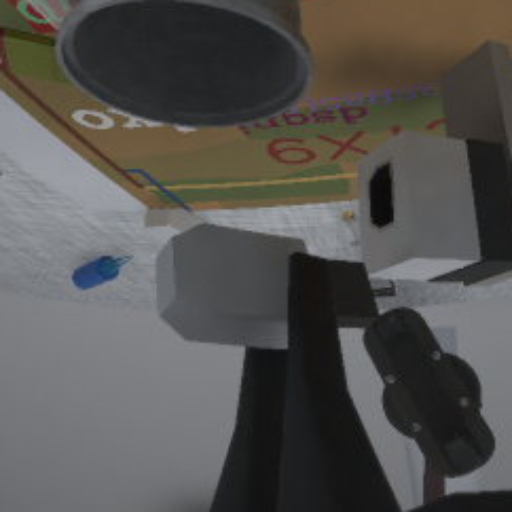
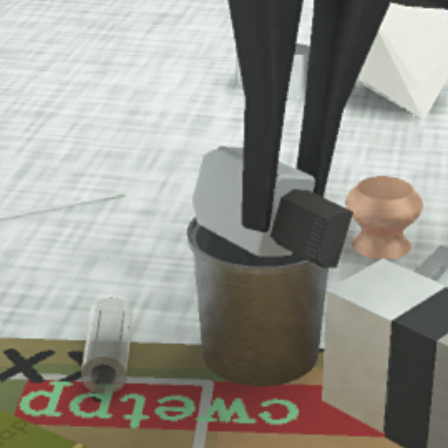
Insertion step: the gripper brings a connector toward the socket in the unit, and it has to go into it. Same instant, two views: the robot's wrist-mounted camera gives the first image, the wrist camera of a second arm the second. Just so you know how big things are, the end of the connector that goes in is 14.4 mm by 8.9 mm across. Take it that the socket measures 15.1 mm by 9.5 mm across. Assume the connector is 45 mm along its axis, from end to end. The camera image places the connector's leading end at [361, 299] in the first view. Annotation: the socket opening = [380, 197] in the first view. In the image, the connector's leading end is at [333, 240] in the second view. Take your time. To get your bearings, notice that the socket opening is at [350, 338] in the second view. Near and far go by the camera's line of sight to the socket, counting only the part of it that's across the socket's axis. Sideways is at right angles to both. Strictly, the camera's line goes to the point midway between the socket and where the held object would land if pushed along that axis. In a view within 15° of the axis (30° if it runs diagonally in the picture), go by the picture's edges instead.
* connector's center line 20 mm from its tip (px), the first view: [280, 292]
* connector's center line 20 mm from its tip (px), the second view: [276, 211]
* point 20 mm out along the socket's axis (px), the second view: [289, 308]
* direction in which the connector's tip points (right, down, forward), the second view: [0.70, 0.35, -0.62]
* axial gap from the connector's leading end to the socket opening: 6.1 mm
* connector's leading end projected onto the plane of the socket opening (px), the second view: [353, 248]
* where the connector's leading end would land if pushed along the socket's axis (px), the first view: [385, 299]
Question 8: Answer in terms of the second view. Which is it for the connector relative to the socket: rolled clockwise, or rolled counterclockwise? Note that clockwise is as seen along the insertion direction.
counterclockwise
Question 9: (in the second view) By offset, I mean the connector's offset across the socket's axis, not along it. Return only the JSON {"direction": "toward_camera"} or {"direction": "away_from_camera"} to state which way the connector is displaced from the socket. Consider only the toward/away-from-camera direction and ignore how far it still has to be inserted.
{"direction": "toward_camera"}
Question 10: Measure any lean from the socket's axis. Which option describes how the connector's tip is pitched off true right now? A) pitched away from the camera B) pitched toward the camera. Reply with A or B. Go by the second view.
B
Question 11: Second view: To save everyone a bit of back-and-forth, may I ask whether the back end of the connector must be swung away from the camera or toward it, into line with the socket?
Toward
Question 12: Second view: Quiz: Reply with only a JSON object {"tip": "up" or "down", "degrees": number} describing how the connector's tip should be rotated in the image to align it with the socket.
{"tip": "up", "degrees": 2}
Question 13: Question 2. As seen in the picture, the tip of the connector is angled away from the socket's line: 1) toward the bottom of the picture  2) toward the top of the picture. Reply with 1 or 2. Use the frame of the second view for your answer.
1
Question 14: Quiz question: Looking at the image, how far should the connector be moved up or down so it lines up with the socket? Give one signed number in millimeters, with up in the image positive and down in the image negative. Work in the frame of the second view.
-19.7 mm
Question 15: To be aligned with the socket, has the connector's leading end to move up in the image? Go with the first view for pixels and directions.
yes
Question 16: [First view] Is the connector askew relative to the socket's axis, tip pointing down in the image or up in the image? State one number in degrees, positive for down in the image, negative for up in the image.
+1
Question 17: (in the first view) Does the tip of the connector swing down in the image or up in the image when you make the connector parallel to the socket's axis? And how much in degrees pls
1° up
